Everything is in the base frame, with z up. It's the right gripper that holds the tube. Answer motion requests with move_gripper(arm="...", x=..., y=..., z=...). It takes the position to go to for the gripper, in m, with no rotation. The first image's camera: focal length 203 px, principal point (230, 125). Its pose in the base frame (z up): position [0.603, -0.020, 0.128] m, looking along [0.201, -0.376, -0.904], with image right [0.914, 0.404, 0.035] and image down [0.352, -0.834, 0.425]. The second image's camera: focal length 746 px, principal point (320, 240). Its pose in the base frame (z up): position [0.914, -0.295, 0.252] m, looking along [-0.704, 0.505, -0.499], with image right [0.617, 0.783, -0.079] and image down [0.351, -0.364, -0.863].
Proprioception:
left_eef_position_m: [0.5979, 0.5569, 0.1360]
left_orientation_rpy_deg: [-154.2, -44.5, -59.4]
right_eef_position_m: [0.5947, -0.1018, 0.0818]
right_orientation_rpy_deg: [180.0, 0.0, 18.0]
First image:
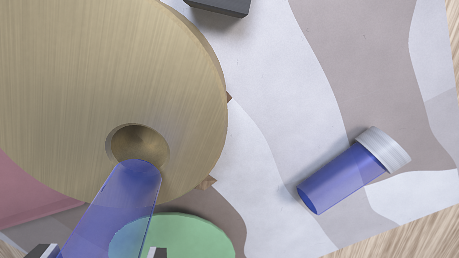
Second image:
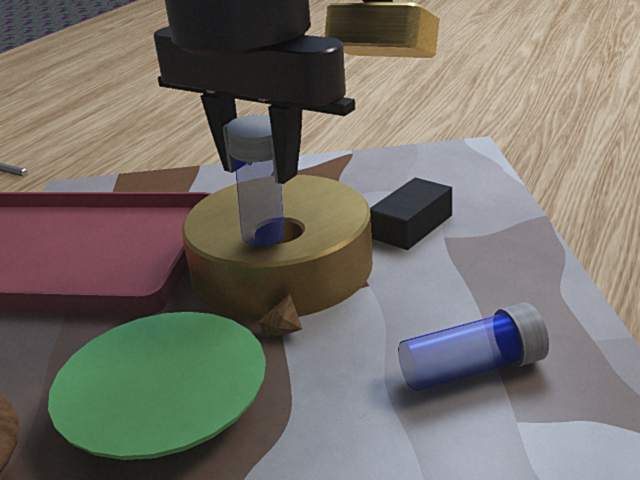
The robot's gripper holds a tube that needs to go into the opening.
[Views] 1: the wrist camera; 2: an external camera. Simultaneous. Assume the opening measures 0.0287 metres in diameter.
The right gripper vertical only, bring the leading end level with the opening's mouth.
move_gripper(arm="right", x=0.5947, y=-0.1018, z=0.0786)
